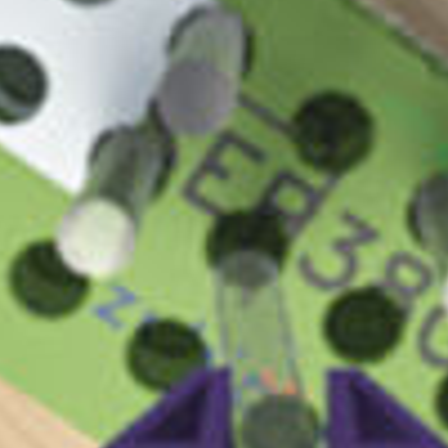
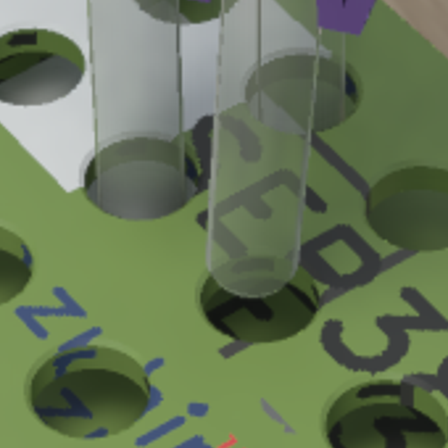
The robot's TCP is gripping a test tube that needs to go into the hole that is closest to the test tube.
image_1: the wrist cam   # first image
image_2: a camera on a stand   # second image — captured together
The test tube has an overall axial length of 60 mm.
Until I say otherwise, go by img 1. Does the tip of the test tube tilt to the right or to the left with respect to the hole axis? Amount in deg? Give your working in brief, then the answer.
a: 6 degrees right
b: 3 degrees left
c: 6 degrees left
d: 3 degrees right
Tip at (245, 278)
30 mm back along its center line: (262, 383)
If it were straight, that would be at (238, 362)
The difference has a component of 25.6 px to the right
At about 8.96 px/mm, that's 25.6 / 8.96 = 2.9 mm
Its back end leans asin(2.9 / 30) = 6° that way, so its tip points to the left
Answer: c

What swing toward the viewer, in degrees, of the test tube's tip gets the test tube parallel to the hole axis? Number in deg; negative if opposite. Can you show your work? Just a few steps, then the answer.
Tip at (245, 278)
30 mm back along its center line: (262, 383)
If it were straight, that would be at (238, 362)
The difference has a component of 19.5 px away from the viewer
At about 8.27 px/mm, that's 19.5 / 8.27 = 2.4 mm
Its back end leans asin(2.4 / 30) = 5° that way, so its tip points toward the viewer
Answer: -5

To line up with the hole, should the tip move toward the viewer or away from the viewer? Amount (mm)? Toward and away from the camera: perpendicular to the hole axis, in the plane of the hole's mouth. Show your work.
Img 1: tip at (245, 278), hole at (247, 248)
Img 2: tip at (251, 263), hole at (259, 294)
Let g be the gap along the axis, d the offset away from img 1's camera, and s the offset to the right in img 1
s ≈ 0.1 mm
In img 1 it looks 3.9 mm out along the axis: 0.3 g + 0.96 d = 3.9
In img 2 it looks 2.9 mm out along the axis: 0.67 g - 0.68 d - 0.3 s = 2.9
Solving: g = 6.5 mm, d = 2.0 mm
Answer: Toward, 2.0 mm
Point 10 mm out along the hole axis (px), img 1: (245, 271)
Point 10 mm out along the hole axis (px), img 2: (258, 222)
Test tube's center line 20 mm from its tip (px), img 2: (262, 131)
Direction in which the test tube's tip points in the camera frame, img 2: [0.03, 0.63, 0.78]
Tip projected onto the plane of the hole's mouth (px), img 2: (252, 309)
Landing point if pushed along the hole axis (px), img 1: (246, 262)

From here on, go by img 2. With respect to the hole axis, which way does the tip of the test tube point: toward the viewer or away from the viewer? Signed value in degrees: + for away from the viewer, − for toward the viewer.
6

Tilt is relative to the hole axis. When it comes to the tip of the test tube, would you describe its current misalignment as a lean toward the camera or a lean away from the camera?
Away
